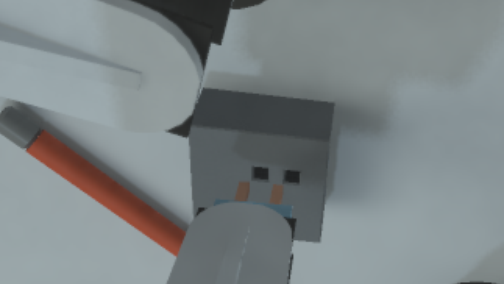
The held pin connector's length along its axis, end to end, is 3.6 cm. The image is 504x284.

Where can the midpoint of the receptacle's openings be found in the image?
[276, 176]
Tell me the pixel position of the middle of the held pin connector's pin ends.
[261, 187]
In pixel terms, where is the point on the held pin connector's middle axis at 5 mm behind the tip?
[258, 200]
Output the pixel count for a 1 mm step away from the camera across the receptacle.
3.2
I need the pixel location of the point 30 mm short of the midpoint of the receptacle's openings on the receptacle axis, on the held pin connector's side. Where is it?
[259, 255]
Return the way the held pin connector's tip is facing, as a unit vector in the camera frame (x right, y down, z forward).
[0.03, -0.65, 0.76]
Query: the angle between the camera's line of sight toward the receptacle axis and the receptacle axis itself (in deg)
37.0°
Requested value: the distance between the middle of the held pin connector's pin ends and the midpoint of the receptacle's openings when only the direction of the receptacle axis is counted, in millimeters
10 mm
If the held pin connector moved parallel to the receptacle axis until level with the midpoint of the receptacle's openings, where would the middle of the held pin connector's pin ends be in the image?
[267, 162]
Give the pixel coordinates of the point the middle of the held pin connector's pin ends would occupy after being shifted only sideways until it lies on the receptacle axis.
[271, 201]
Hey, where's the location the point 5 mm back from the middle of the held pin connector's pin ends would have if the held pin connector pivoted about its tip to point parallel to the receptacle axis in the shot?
[258, 200]
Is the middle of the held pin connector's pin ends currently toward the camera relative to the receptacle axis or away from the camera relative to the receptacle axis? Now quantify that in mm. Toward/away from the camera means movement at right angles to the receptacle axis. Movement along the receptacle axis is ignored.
toward, 4 mm
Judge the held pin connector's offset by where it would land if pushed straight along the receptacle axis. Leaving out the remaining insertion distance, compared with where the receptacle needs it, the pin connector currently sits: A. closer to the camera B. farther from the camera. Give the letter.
A
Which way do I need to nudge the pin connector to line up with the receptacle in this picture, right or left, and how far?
Right, 3 mm
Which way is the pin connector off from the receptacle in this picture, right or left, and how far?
Left, 3 mm
